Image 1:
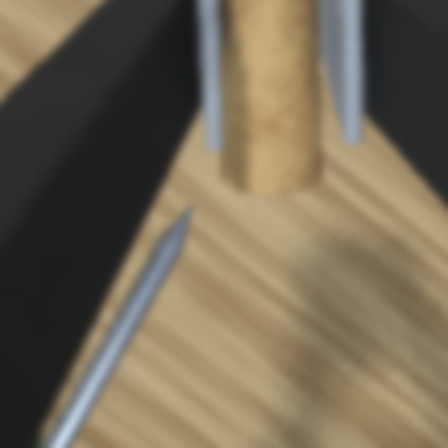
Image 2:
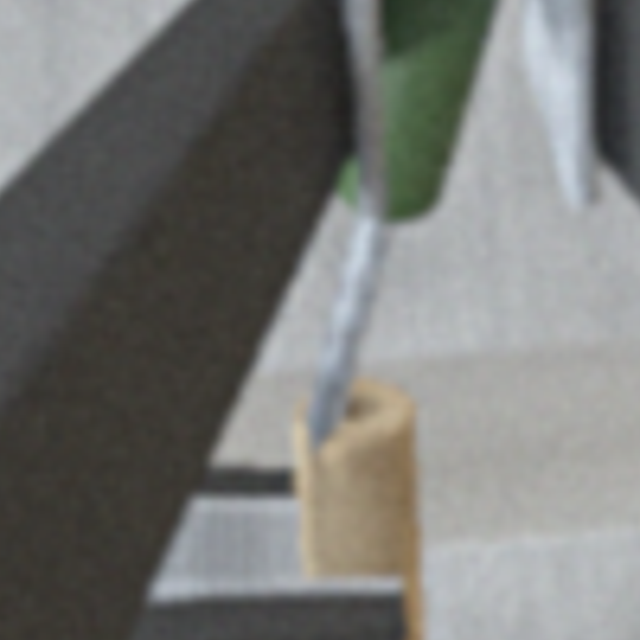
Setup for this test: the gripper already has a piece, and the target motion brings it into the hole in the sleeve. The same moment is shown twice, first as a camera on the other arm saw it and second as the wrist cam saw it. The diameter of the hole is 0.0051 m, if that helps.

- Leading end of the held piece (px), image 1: (191, 206)
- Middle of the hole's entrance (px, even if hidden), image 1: (271, 177)
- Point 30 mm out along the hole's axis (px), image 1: (280, 416)
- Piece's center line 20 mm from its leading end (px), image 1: (116, 339)
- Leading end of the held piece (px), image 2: (314, 451)
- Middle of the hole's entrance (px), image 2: (354, 407)
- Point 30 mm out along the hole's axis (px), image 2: (338, 117)
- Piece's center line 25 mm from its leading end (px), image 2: (357, 291)
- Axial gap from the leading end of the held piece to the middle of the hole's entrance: 1 mm
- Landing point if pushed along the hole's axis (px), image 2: (315, 464)
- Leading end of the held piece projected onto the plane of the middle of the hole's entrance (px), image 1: (190, 196)
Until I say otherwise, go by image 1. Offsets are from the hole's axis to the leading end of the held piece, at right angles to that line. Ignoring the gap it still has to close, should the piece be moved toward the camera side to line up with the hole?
No
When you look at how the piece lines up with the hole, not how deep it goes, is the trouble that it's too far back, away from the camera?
No
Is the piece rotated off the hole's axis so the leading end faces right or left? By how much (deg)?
28° right
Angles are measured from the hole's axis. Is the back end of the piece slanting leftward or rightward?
It slants leftward.
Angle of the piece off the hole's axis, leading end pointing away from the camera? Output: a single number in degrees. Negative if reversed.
-11
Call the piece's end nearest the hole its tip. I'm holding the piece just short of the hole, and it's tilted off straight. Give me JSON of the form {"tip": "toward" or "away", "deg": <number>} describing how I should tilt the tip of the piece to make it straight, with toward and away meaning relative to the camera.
{"tip": "away", "deg": 11}
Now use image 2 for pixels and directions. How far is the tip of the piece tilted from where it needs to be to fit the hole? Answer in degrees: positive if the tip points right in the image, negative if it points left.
-11°
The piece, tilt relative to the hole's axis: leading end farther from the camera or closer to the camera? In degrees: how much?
28° farther
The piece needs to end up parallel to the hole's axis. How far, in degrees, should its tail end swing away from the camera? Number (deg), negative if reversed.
28
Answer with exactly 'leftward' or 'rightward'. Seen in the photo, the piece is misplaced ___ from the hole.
leftward
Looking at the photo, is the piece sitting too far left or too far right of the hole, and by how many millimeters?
Too far left, 4 mm
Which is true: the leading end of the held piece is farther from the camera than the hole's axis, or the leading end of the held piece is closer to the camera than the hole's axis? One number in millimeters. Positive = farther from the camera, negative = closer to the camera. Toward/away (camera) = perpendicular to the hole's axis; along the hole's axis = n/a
-9
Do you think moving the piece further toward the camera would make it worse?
Yes
